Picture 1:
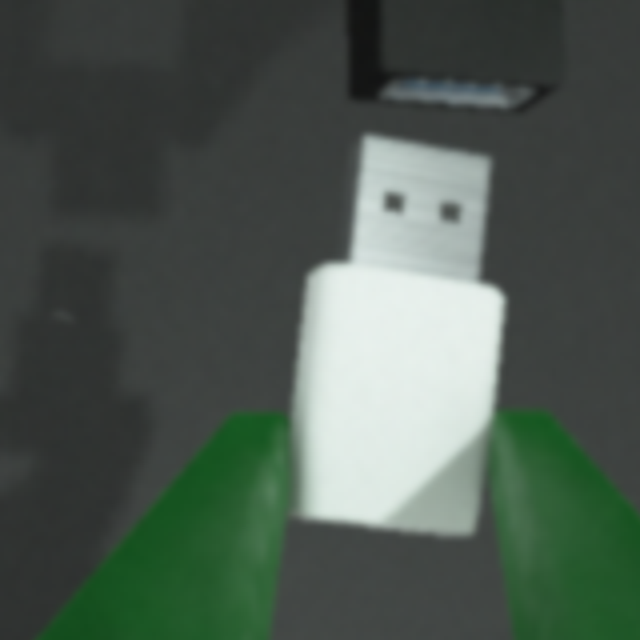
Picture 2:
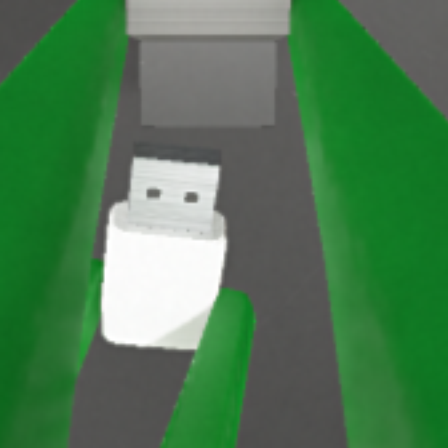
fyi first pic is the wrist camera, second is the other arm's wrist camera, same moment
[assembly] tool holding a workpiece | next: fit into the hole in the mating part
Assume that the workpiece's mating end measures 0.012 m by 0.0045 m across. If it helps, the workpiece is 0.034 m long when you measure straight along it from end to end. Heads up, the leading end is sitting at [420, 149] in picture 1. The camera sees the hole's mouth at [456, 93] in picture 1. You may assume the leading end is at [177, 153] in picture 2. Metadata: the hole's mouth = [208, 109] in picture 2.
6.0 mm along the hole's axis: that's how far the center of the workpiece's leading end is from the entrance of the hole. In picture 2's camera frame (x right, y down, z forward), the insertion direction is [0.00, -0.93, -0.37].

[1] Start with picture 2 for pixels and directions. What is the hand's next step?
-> Tilt the workpiece's rear end 7° to the right and 3° nearer to the camera, pivoting on its leading end. Shift the workpiece 4.2 mm to the right and 1.5 mm further from the camera. Then push it straight in.
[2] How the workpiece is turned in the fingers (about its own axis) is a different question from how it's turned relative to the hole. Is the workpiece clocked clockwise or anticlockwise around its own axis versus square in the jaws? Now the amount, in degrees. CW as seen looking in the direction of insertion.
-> 18° clockwise
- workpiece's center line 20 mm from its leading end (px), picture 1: [397, 370]
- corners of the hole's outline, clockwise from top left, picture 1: [384, 95], [401, 81], [528, 91], [508, 105]
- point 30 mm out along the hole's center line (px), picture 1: [466, 418]
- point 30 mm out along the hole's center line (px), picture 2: [208, 283]
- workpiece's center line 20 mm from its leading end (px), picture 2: [163, 263]
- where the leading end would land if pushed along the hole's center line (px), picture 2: [176, 115]
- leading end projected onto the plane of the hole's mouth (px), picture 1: [418, 85]
